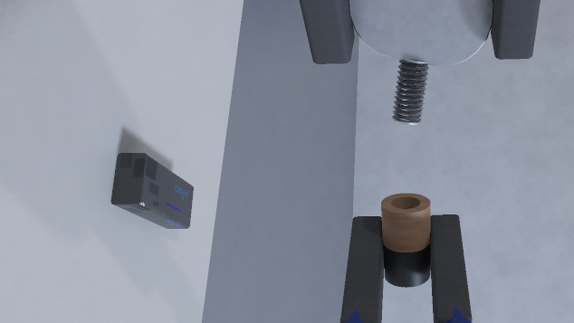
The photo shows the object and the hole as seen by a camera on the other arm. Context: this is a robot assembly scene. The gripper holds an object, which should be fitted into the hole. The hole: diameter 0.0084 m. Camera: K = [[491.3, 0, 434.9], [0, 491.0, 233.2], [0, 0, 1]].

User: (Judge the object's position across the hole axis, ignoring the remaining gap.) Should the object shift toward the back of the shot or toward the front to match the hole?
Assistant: Toward the front

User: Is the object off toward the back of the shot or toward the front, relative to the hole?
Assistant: Toward the back

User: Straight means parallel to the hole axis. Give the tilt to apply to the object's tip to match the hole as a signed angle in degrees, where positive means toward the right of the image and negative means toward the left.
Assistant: +9°

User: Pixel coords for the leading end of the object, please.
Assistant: [406, 120]

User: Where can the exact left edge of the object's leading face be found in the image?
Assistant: [391, 118]

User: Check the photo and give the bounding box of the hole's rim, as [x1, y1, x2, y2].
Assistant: [391, 196, 420, 208]

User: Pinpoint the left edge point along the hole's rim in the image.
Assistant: [390, 202]

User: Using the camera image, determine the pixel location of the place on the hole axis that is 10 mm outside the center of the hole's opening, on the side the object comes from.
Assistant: [405, 169]

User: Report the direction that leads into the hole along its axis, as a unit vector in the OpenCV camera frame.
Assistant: [-0.01, 0.89, 0.46]

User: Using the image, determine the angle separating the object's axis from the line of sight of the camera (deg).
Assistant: 75

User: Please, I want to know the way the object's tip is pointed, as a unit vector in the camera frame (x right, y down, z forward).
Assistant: [-0.16, 0.88, 0.45]

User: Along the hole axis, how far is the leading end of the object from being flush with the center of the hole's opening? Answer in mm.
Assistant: 22.5 mm

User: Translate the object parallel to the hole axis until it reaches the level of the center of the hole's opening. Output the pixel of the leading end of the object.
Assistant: [407, 198]
